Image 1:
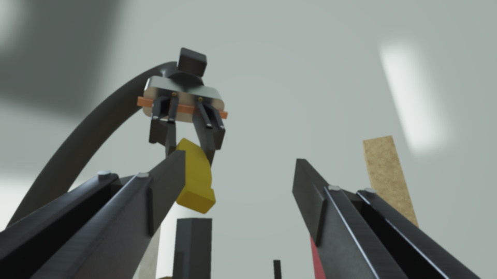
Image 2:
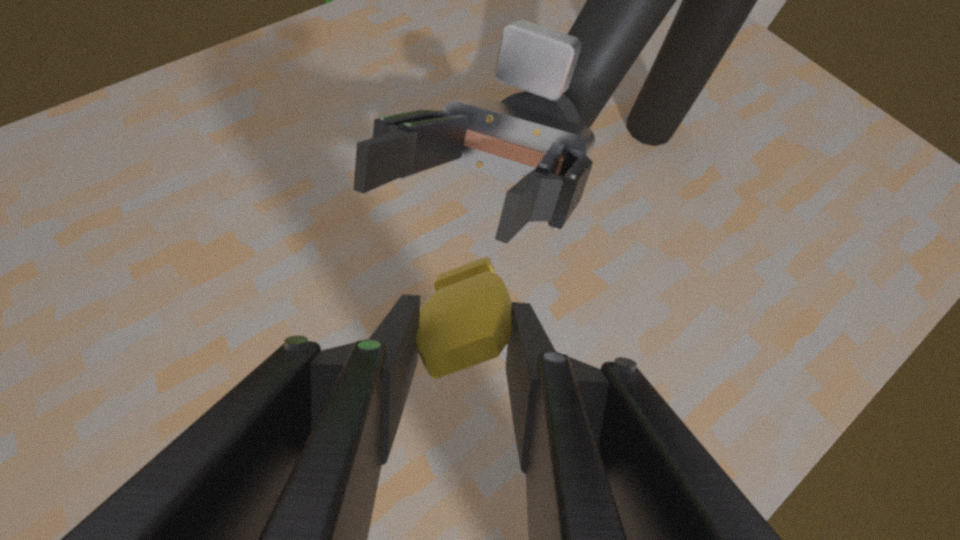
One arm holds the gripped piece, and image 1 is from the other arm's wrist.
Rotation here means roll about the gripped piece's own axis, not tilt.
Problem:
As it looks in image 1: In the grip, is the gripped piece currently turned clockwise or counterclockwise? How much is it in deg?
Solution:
clockwise, 26 degrees
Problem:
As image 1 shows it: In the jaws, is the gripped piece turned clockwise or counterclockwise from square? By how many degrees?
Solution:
clockwise, 26 degrees
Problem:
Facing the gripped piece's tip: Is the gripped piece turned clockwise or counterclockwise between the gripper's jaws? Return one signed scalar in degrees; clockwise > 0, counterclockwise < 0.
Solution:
26
